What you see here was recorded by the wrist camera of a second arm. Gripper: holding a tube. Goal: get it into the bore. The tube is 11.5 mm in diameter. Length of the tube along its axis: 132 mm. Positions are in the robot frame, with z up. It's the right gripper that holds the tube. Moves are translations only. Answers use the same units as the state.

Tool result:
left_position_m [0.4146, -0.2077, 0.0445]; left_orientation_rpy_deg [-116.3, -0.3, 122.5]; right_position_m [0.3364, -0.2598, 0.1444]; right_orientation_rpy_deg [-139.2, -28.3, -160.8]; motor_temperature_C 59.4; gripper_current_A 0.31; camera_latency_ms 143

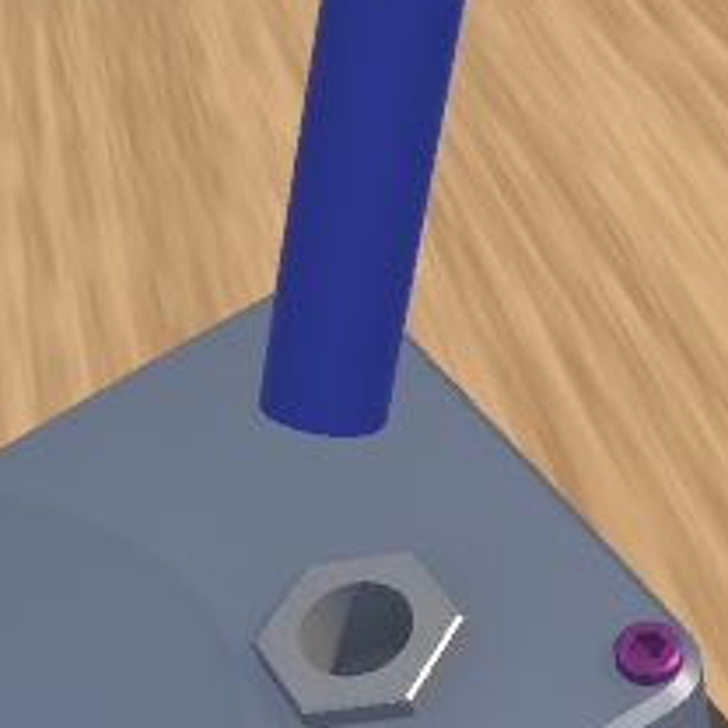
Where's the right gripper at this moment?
[0.3364, -0.2598, 0.1444]
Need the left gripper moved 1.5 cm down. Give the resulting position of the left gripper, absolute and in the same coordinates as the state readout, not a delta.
[0.4146, -0.2077, 0.0295]
